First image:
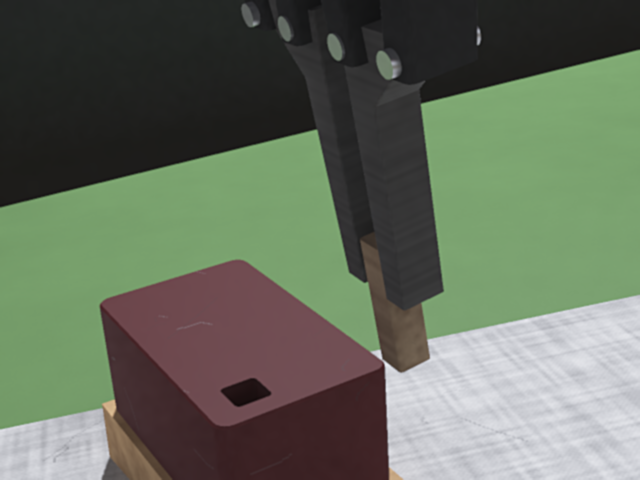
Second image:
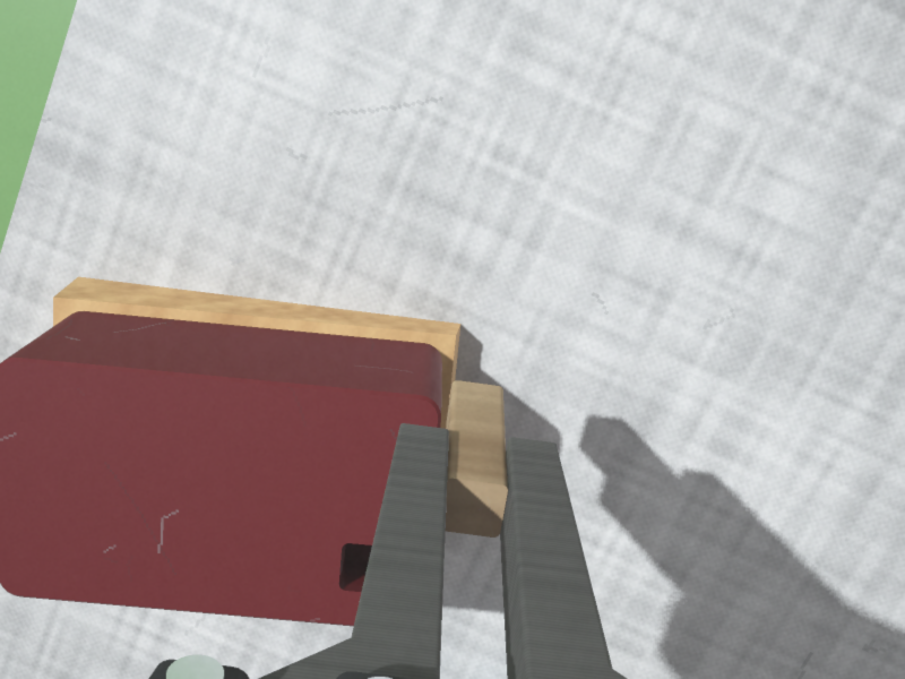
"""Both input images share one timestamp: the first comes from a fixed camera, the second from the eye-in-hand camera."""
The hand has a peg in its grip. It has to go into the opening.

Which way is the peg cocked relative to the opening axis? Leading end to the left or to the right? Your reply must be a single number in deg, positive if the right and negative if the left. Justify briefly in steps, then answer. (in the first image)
Leading end at (406, 358)
10 mm back along its center line: (398, 316)
If it were straight, that would be at (404, 314)
The difference has a component of 6.1 px to the left
At about 5.04 px/mm, that's 6.1 / 5.04 = 1.2 mm
Its back end leans asin(1.2 / 10) = 7° that way, so its leading end points to the right
So: 7

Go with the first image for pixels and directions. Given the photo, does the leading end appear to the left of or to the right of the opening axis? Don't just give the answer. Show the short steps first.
Leading end at (406, 358), opening at (245, 392)
Gap along the axis ≈ 3.8 mm
Pushed straight in, it lands at (406, 374)
Its miss has a component of 161.5 px to the right
Scale that way ≈ 4.93 px/mm
Offset = 161.5 / 4.93 = 32.8 mm
So: Right

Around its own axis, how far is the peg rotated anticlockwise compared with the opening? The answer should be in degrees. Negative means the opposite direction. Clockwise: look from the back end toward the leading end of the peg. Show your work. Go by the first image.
Across its leading end, its midline runs from (390, 365) to (421, 350)
Matched to the opening, that would run from (390, 366) to (420, 350)
So it's rolled about 2° clockwise
So: -2

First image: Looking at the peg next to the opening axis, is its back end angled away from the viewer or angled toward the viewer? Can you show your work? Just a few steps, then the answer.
Leading end at (406, 358)
10 mm back along its center line: (398, 316)
If it were straight, that would be at (404, 314)
The difference has a component of 1.2 px toward the viewer
At about 2.46 px/mm, that's 1.2 / 2.46 = 0.5 mm
Its back end leans asin(0.5 / 10) = 3° that way, so its leading end points away from the viewer
So: Toward

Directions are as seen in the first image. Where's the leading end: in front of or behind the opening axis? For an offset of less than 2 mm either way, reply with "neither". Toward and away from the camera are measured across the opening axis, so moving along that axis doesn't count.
Behind

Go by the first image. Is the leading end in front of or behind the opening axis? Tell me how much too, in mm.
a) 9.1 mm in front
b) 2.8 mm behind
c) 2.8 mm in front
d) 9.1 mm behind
b
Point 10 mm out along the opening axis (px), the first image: (241, 349)
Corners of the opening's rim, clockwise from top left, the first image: (218, 389), (254, 376), (273, 394), (237, 408)
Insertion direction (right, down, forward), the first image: [0.06, 0.91, 0.40]
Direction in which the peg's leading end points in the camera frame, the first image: [0.18, 0.88, 0.44]
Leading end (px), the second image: (474, 406)
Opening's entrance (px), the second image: (366, 568)
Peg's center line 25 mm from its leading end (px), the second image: (473, 495)
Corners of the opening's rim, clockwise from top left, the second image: (342, 542), (395, 547), (390, 594), (338, 590)
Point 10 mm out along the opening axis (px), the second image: (361, 601)
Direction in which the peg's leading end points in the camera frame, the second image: [0.04, -0.38, 0.92]
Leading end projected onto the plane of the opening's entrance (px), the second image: (473, 398)

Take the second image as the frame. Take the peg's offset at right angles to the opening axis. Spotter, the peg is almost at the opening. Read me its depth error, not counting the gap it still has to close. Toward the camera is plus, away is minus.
+29.4 mm

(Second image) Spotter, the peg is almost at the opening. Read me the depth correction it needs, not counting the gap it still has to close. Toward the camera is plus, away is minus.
-29.4 mm
